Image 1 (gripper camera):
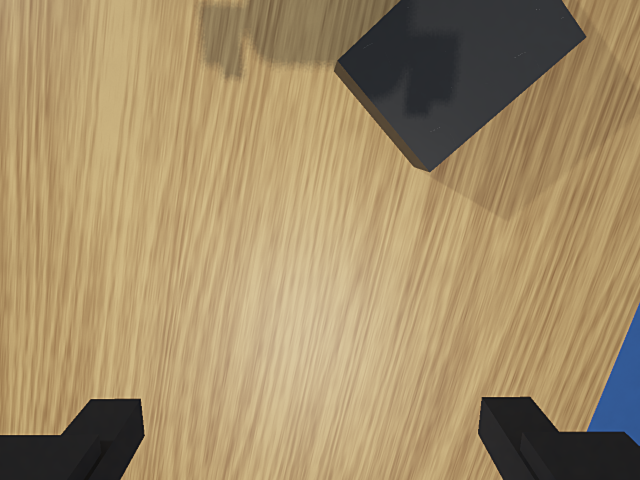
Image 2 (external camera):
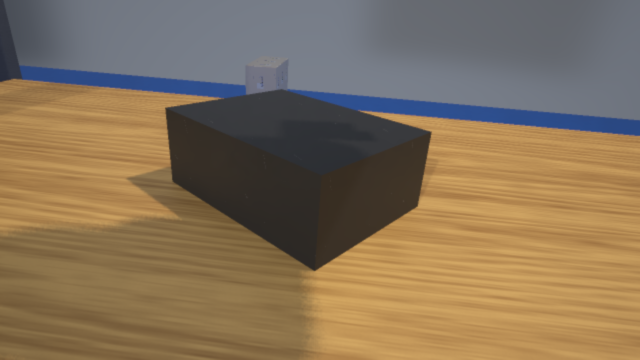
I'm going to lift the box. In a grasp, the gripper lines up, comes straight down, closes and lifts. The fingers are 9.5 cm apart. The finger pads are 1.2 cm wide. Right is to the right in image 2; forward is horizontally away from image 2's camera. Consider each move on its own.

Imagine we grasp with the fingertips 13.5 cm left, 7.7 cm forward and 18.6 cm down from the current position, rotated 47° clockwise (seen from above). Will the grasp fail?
No.

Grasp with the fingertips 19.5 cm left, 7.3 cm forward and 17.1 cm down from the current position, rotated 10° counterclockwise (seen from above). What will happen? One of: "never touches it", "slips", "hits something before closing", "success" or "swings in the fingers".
slips

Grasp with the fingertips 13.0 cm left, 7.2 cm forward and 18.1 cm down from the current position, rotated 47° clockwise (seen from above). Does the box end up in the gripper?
Yes.
